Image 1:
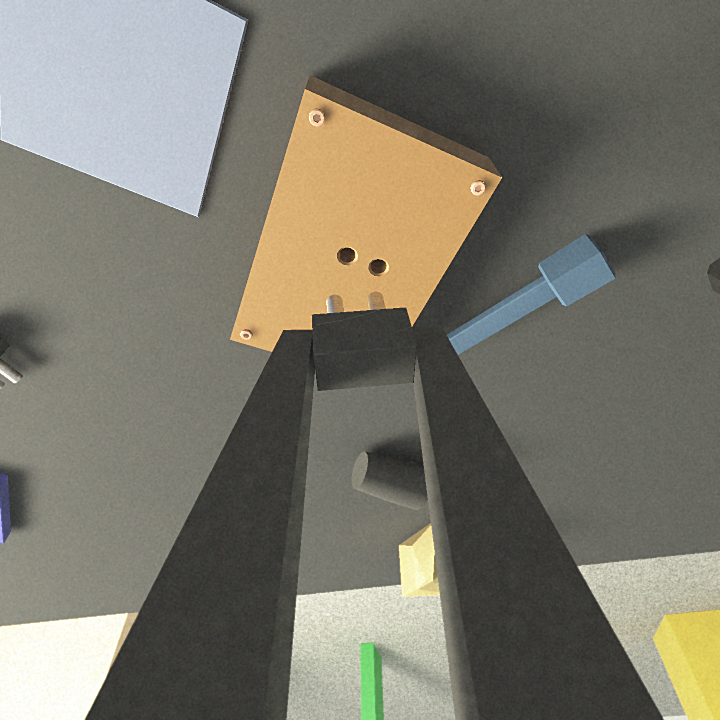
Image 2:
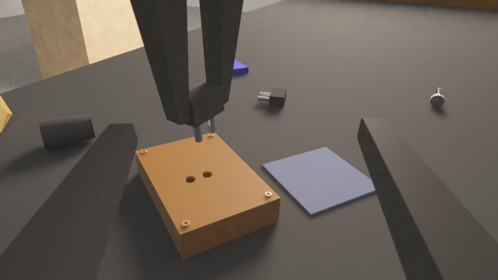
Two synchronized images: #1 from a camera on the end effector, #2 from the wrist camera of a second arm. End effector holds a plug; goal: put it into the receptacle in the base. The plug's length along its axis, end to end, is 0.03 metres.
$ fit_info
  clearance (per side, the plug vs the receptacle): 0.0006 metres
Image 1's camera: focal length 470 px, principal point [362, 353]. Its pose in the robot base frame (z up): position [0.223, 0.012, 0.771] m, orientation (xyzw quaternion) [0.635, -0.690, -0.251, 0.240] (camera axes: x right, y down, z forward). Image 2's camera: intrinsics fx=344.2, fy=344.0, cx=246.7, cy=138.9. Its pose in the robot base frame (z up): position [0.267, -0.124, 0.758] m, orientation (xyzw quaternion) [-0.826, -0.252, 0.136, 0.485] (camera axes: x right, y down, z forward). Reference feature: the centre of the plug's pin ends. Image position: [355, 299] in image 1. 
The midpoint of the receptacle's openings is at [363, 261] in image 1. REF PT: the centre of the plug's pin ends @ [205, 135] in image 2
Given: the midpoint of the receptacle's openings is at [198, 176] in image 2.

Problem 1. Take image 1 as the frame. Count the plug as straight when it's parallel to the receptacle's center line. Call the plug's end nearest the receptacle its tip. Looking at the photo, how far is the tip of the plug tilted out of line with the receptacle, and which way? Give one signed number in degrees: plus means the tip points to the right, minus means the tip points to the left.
-5°

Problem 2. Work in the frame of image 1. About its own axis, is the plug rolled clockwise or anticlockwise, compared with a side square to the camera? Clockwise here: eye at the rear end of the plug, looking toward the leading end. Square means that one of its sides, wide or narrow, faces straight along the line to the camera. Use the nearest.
clockwise

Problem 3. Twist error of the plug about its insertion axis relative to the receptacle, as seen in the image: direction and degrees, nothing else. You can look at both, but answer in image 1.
counterclockwise 24°

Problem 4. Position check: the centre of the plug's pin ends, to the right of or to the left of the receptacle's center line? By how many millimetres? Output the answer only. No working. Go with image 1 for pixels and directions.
2.8 mm left

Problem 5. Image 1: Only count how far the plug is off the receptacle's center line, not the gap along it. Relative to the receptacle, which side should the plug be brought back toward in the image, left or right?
Right

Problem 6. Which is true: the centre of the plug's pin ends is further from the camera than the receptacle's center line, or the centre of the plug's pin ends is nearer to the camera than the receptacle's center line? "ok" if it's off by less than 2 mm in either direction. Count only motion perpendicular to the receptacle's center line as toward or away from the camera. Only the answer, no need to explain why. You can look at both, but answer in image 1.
nearer

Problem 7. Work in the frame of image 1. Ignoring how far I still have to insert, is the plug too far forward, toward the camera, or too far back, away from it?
It's too far forward.
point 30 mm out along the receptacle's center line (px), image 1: [364, 311]
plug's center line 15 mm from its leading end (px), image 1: [360, 332]
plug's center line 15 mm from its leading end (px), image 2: [202, 114]
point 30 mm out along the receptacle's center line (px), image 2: [196, 137]
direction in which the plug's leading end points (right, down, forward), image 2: [0.06, 0.84, 0.53]
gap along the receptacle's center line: 32.0 mm
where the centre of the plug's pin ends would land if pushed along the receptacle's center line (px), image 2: [207, 178]
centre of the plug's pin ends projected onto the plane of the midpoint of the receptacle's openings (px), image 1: [354, 247]
